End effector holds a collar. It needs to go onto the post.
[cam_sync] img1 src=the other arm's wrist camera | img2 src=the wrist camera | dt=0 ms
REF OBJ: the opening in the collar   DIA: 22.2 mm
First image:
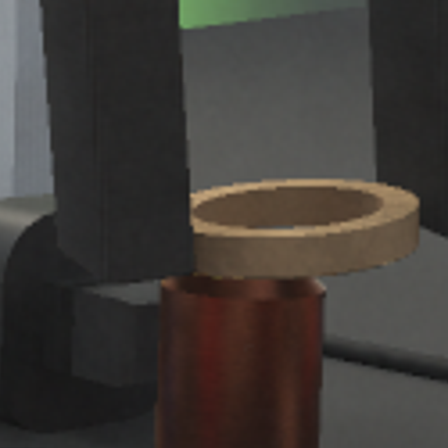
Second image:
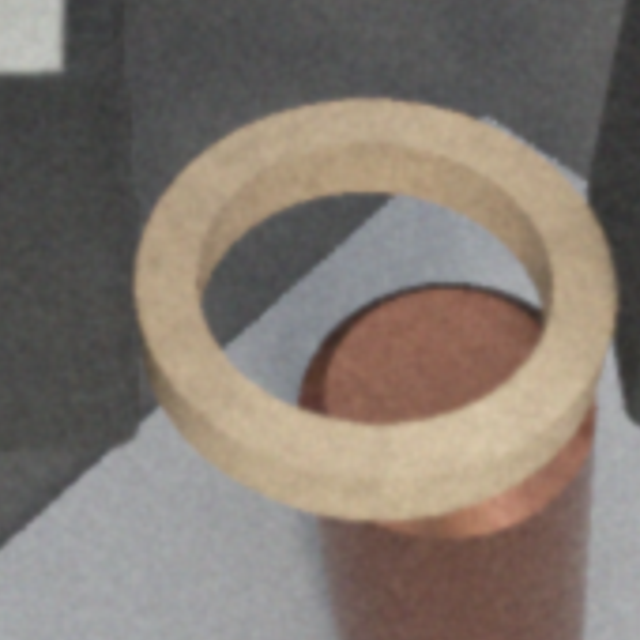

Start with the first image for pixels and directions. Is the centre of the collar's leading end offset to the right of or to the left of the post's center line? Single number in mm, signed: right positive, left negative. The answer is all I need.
+5.3
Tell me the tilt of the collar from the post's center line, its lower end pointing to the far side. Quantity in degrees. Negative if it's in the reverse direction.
+5
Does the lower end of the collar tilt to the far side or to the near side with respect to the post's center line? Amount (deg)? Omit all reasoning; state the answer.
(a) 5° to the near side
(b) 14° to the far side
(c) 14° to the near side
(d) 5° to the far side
d
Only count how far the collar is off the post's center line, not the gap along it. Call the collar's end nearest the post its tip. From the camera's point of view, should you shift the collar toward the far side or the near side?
The far side
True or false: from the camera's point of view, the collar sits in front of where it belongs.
True
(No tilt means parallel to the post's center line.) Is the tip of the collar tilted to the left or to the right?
The tip is tilted to the right.
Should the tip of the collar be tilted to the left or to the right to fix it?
The tip should be tilted to the left.
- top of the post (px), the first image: (243, 268)
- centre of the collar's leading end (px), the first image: (289, 247)
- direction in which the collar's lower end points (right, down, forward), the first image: [0.09, 0.98, 0.19]
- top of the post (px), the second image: (444, 388)
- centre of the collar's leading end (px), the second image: (370, 323)
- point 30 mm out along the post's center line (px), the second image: (426, 88)
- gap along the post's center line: 3.0 mm
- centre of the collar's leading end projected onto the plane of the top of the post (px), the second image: (373, 348)
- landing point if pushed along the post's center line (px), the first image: (288, 272)
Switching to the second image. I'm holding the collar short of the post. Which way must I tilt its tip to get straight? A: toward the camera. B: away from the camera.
B
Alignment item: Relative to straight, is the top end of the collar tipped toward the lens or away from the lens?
The top end is tipped 3° away from the lens.
